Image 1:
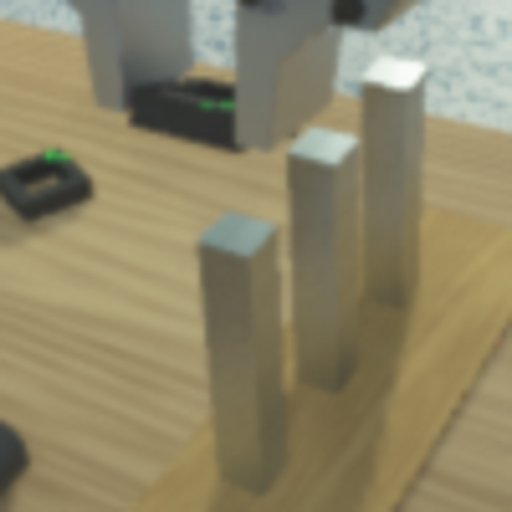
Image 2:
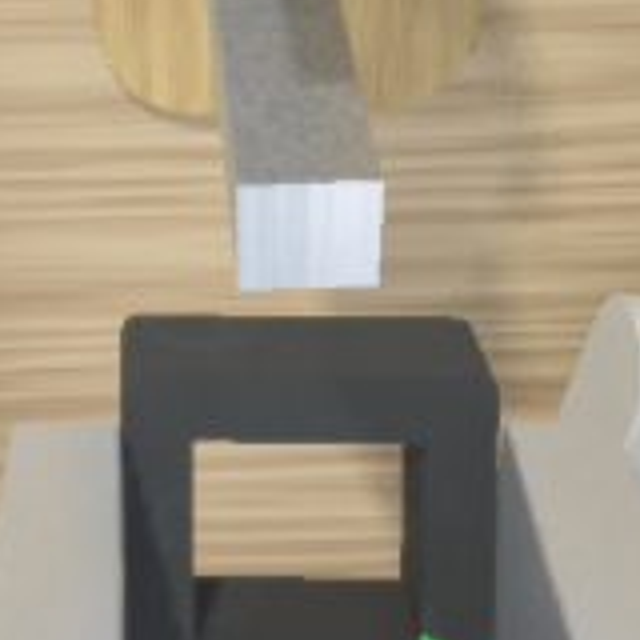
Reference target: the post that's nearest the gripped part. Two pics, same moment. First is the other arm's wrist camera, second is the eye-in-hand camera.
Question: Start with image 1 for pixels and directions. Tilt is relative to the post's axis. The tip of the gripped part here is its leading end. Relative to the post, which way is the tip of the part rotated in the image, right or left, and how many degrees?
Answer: Left, 10 degrees
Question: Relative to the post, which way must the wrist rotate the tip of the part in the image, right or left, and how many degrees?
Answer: Right, 10 degrees
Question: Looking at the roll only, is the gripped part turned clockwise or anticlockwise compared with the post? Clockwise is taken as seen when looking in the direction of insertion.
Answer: clockwise
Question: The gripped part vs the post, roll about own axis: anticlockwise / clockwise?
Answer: clockwise
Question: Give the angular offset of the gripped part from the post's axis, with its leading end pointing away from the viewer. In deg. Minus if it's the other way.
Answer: -18
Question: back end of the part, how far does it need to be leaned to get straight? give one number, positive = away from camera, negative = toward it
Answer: -18°
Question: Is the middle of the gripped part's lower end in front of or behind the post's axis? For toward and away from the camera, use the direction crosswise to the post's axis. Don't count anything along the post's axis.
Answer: behind
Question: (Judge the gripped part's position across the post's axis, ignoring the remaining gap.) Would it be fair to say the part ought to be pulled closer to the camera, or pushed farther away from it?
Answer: pulled
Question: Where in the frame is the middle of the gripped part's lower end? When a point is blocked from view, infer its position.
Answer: (214, 132)
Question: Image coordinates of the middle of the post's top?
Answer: (237, 232)
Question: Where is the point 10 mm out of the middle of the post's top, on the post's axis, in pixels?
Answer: (234, 183)
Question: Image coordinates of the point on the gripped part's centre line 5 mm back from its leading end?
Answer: (218, 102)
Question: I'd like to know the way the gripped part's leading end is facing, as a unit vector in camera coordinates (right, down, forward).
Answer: [-0.11, 0.96, 0.27]
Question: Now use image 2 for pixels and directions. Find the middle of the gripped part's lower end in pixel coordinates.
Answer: (295, 477)
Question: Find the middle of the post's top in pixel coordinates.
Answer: (309, 236)
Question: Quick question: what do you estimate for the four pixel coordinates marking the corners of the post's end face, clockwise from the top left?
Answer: (237, 186), (383, 181), (377, 285), (238, 290)
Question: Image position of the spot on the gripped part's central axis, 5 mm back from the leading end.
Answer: (304, 533)
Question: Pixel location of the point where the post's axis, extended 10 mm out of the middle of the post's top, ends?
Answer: (329, 354)
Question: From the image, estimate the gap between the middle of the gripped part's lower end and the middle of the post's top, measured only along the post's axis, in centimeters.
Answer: 1.90 cm
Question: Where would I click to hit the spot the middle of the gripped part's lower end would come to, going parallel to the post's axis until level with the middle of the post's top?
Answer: (262, 235)
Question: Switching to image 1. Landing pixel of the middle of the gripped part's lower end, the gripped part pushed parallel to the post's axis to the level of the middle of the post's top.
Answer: (221, 226)
